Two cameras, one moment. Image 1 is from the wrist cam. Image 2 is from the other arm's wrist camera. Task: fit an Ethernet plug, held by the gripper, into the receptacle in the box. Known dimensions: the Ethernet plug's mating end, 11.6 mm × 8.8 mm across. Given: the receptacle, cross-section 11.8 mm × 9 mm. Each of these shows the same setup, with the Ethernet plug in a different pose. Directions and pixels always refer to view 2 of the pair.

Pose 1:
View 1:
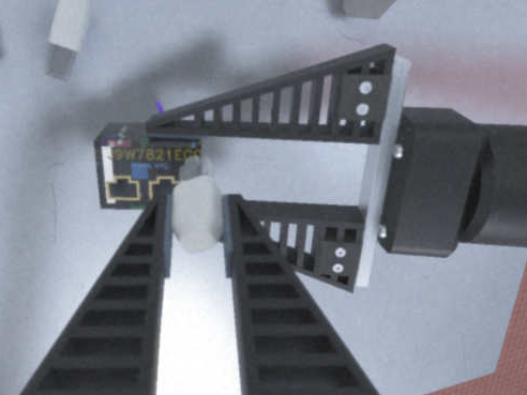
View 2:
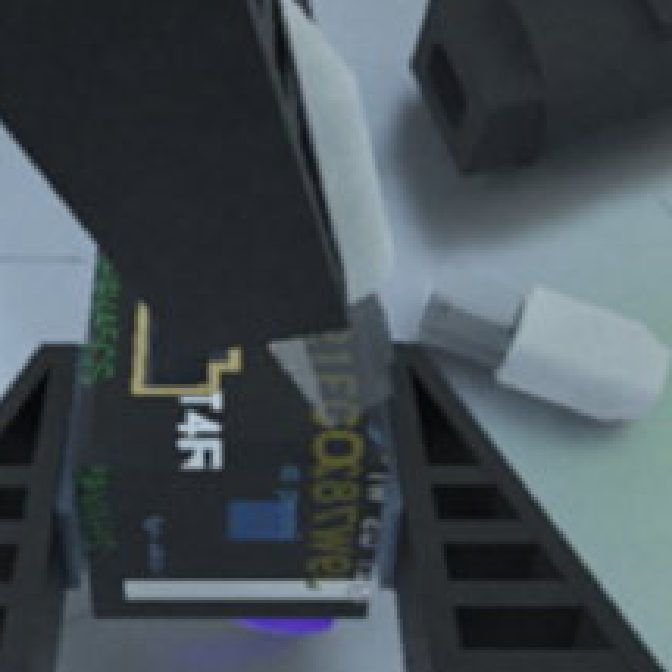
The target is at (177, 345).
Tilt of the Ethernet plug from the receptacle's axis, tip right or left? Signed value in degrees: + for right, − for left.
14
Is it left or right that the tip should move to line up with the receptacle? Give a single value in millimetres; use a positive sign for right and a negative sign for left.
-15.2
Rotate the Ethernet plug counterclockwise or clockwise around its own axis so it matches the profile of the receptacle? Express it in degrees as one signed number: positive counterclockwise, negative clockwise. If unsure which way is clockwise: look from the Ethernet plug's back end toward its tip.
-26
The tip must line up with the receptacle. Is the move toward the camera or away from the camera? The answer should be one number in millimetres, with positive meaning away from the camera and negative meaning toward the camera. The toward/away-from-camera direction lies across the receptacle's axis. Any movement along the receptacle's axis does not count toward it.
13.3
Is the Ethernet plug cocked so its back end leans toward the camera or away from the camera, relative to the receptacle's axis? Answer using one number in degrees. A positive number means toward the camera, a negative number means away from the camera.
3
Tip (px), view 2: (331, 372)
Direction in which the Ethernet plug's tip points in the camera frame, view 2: [0.25, 0.67, 0.70]

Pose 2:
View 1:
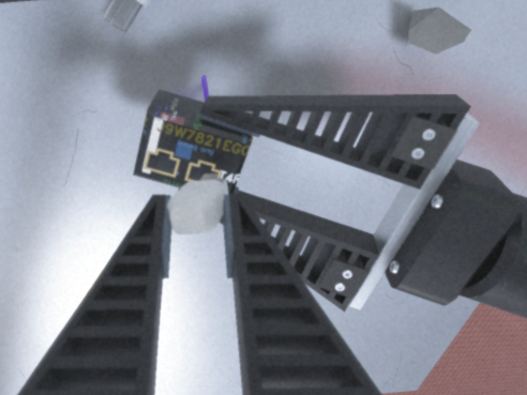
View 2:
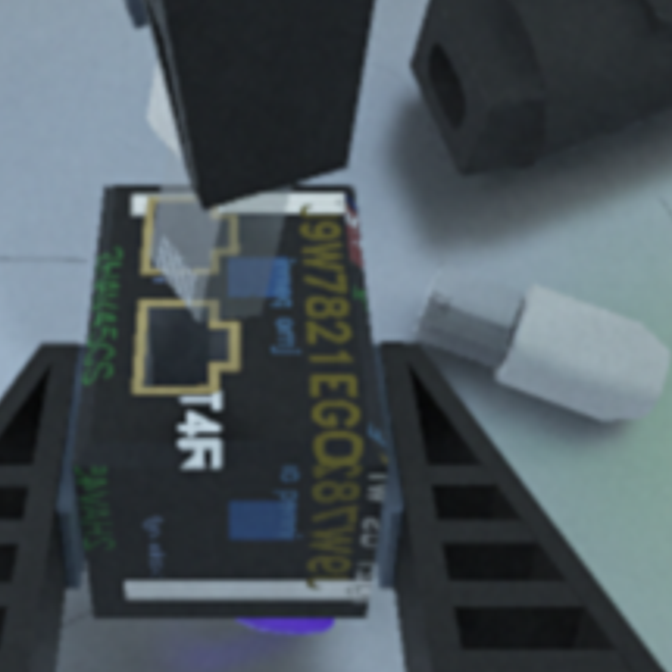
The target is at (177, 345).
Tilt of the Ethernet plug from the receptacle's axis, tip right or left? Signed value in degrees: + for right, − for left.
-12
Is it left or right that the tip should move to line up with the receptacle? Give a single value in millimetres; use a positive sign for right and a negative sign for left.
-2.8
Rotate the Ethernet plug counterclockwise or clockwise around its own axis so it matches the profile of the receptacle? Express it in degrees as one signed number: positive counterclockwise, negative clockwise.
-25
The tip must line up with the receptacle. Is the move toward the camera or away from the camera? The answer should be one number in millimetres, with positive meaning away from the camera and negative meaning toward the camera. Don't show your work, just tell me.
4.3
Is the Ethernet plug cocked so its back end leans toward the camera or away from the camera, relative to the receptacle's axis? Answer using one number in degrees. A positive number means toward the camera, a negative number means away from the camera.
-11
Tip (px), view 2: (202, 286)
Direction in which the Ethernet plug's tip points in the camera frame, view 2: [-0.19, 0.83, 0.52]

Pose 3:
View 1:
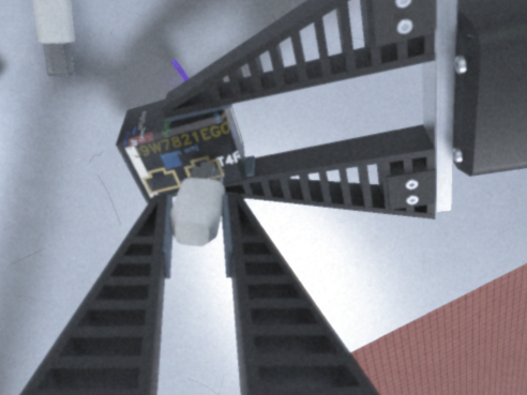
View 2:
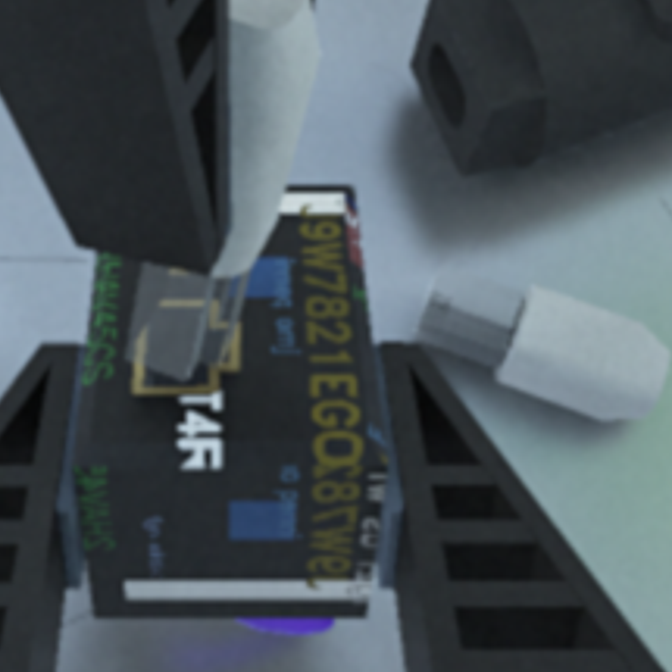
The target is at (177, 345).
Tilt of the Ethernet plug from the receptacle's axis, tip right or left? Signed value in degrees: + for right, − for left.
-11
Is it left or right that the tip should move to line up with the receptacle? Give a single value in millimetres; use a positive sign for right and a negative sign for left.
0.2
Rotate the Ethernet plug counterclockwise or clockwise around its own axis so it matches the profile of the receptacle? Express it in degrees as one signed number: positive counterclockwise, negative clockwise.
19
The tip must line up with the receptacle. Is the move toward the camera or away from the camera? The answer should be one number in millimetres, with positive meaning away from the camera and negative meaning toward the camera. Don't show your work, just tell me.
1.5
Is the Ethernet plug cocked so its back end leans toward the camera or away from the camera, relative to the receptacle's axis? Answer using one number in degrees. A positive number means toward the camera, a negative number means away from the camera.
-3
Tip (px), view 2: (175, 337)
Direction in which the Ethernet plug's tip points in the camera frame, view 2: [-0.18, 0.75, 0.64]

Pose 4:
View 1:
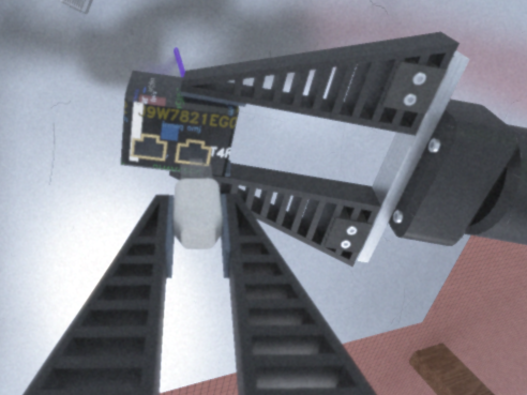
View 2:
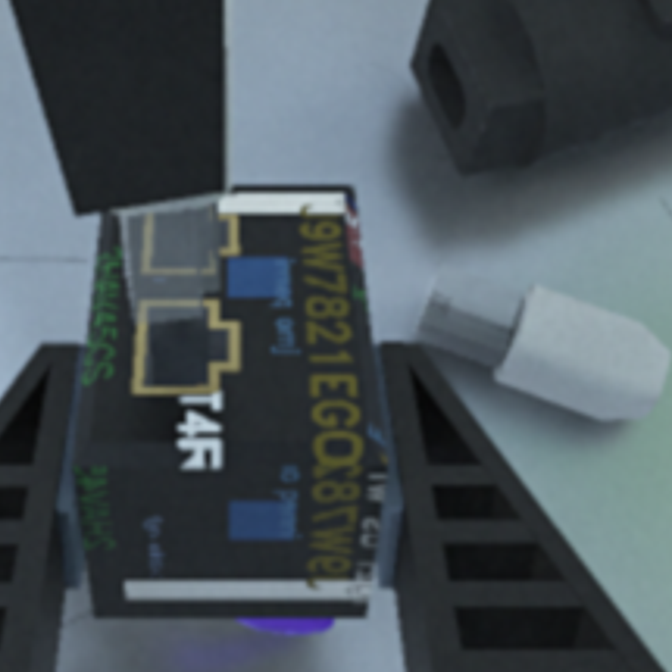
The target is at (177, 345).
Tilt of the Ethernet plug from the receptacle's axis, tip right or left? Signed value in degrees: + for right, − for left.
0
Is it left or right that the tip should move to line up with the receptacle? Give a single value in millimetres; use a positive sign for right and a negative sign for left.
1.3
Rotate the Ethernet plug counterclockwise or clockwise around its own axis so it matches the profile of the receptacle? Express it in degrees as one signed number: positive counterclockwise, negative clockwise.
-9
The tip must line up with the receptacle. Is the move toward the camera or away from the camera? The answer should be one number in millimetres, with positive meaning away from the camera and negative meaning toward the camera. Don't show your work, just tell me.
1.0
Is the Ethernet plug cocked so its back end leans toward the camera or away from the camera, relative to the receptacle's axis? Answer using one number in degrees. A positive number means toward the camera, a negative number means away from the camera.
0
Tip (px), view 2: (161, 281)
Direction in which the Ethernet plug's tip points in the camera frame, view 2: [0.01, 0.72, 0.69]

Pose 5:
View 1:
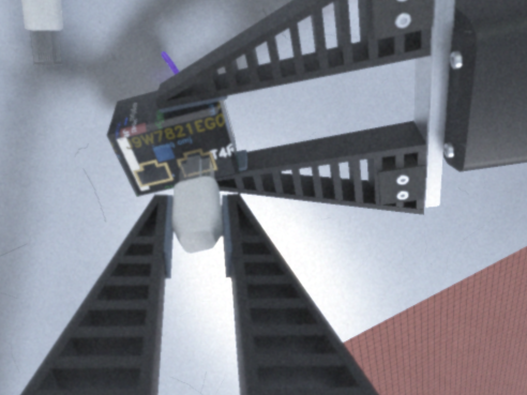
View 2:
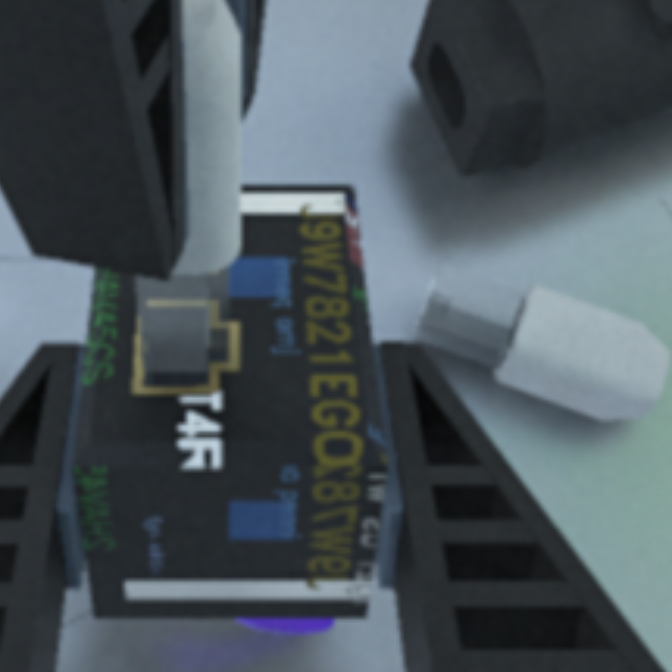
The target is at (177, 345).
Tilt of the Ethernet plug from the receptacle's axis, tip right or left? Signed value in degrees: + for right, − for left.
0
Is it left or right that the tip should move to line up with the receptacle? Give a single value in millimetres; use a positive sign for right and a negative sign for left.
0.0
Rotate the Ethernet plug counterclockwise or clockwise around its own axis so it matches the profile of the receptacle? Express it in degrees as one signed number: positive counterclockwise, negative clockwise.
0
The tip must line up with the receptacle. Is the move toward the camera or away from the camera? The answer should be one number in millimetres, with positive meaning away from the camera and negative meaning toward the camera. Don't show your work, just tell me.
0.0
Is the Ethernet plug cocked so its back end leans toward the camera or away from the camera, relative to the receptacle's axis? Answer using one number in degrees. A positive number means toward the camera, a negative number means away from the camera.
0
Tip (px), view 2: (176, 332)
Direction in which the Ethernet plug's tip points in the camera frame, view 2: [0.01, 0.72, 0.69]
